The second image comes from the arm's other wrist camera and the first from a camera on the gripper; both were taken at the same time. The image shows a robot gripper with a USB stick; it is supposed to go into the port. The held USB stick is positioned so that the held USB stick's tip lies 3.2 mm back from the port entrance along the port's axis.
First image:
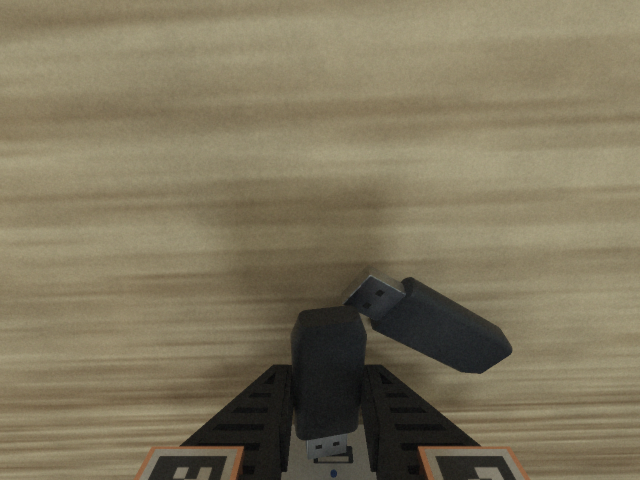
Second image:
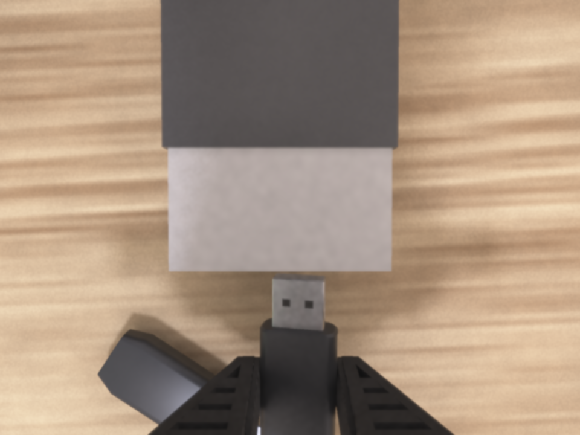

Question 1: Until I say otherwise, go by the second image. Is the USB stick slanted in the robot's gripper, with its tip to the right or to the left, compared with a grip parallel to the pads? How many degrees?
0°
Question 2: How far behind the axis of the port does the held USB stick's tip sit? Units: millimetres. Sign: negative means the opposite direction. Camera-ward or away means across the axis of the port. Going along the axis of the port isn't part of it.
0.2
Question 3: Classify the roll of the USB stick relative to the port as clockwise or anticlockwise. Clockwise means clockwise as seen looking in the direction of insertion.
Anticlockwise
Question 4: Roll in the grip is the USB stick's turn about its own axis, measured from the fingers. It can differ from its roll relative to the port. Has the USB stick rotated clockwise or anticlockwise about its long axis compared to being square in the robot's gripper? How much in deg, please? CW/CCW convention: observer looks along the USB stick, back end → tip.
Anticlockwise, 10°
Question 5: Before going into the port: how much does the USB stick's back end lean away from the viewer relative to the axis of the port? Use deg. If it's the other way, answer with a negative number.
6
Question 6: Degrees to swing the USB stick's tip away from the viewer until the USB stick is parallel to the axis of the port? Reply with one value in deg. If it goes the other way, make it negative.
6
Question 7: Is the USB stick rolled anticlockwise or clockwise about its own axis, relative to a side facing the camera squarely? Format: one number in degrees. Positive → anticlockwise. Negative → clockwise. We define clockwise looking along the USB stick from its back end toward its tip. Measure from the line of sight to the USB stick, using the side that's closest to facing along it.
9
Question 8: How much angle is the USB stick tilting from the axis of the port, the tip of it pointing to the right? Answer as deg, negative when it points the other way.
0
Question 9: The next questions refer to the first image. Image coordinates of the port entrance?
(333, 454)
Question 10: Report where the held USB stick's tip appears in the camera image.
(325, 449)
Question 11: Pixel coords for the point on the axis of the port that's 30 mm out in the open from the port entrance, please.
(335, 400)
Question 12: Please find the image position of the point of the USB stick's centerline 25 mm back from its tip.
(327, 394)
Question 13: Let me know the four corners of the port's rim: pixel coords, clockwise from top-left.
(313, 446), (352, 446), (353, 463), (313, 463)
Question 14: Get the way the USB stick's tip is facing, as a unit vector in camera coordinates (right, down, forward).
[-0.01, 0.89, 0.46]
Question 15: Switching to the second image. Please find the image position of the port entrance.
(289, 263)
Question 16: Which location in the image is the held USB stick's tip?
(299, 276)
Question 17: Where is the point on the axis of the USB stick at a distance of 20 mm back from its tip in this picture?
(298, 357)
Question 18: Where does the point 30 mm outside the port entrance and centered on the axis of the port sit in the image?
(289, 390)
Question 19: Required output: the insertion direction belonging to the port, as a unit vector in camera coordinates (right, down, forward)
[0.00, -1.00, -0.02]
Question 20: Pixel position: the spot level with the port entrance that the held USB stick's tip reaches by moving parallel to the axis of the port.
(299, 262)
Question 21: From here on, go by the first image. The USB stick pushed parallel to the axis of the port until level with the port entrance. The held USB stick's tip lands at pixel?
(325, 453)
